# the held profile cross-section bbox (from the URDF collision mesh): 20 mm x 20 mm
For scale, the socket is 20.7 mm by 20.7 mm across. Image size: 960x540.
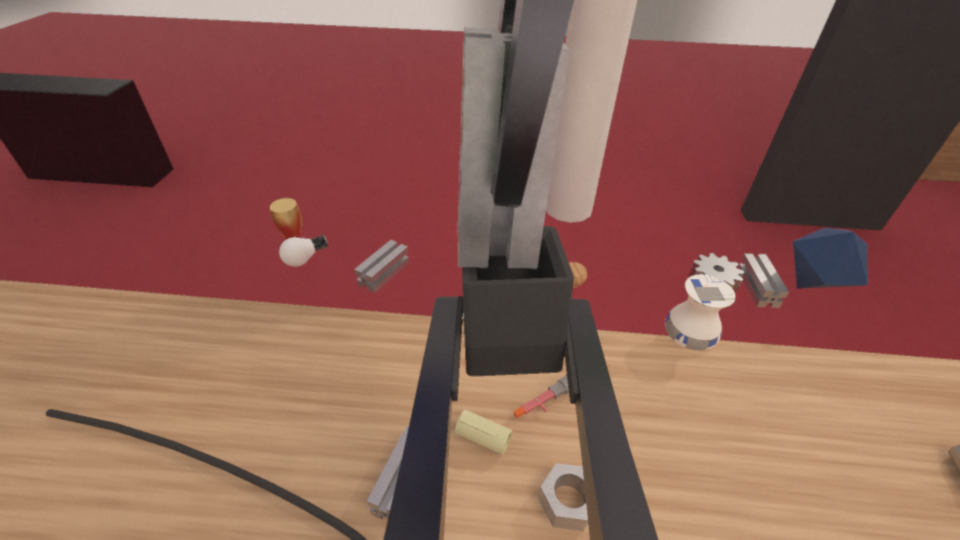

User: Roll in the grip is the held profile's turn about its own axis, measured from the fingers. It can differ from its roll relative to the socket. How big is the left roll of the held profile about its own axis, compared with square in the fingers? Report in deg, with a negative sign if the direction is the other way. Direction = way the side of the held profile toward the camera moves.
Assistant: 0

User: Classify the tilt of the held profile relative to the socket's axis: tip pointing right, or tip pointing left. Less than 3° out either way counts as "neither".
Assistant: Left

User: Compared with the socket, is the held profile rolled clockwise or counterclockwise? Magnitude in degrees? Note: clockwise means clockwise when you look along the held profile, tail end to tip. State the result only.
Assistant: 0°

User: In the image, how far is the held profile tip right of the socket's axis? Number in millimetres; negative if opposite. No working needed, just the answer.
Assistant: -5.0

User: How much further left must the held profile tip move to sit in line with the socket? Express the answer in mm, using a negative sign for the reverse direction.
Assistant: -5.0

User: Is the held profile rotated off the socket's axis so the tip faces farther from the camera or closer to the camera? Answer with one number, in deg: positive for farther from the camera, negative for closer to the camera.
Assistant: 0

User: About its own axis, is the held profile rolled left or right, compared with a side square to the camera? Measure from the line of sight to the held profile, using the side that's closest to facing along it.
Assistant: Right

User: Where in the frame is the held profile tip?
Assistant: (494, 246)

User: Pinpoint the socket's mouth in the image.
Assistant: (513, 252)

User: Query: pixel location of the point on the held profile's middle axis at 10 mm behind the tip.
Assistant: (497, 213)

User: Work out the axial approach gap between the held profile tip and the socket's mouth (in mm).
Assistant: 2.1 mm

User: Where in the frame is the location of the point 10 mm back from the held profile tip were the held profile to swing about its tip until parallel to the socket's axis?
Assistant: (495, 213)

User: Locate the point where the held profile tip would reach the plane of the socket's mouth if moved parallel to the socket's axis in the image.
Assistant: (494, 253)
